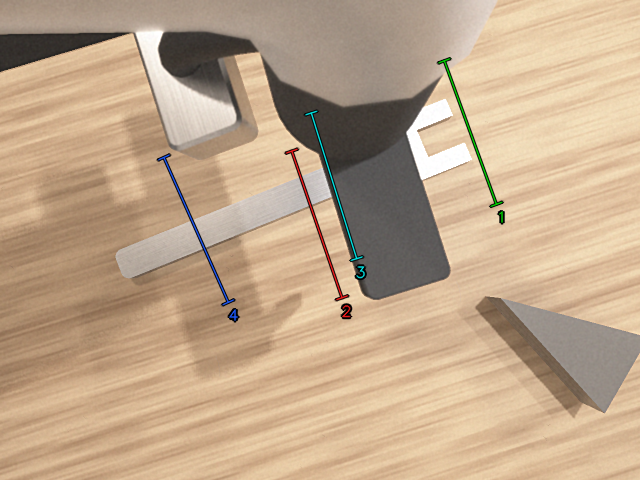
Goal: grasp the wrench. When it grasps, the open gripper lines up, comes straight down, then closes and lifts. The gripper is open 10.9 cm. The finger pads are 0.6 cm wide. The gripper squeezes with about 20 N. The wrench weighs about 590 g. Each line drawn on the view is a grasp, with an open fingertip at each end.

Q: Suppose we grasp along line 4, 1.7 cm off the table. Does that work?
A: No.
